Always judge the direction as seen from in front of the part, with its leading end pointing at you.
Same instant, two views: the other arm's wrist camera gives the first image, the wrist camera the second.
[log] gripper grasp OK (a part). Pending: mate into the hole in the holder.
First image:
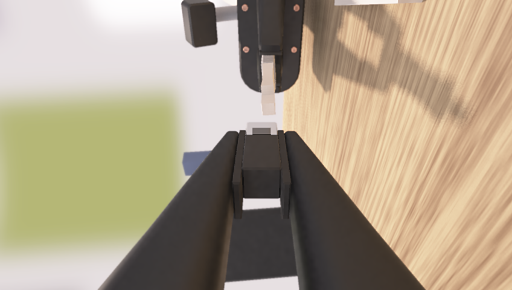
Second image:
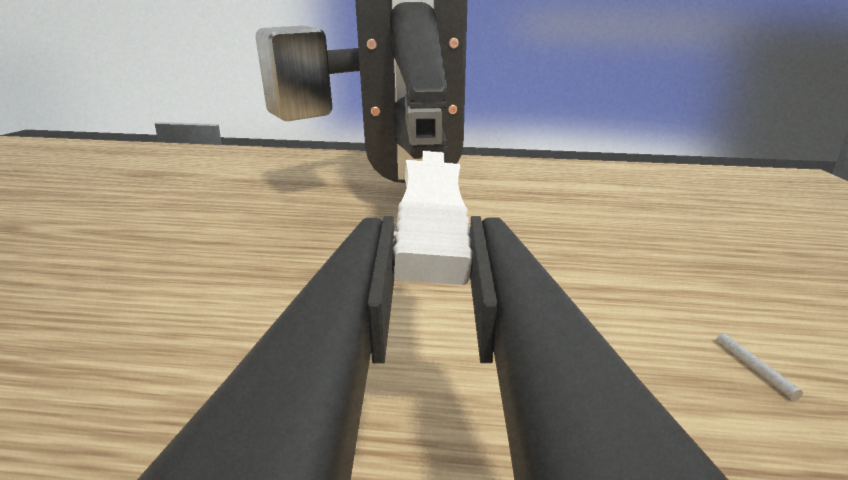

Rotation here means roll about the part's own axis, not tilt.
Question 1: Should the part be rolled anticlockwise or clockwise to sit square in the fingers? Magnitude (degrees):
clockwise, 5°
